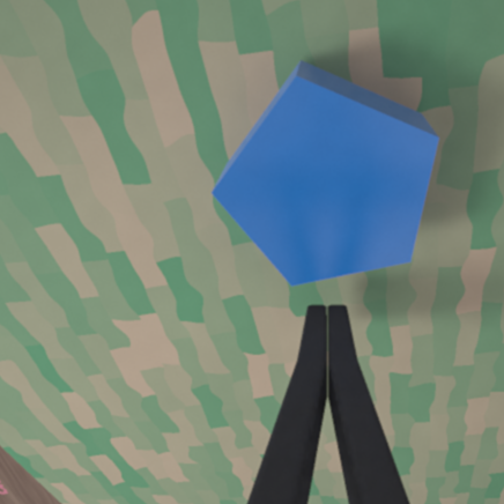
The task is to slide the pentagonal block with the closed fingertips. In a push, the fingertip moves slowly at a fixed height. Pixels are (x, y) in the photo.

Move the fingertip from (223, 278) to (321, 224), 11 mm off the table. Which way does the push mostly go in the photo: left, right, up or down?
right

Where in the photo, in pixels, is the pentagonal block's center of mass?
(329, 183)

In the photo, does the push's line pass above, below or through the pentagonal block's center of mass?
Below it

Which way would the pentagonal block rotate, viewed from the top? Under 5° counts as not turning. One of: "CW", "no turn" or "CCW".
CCW
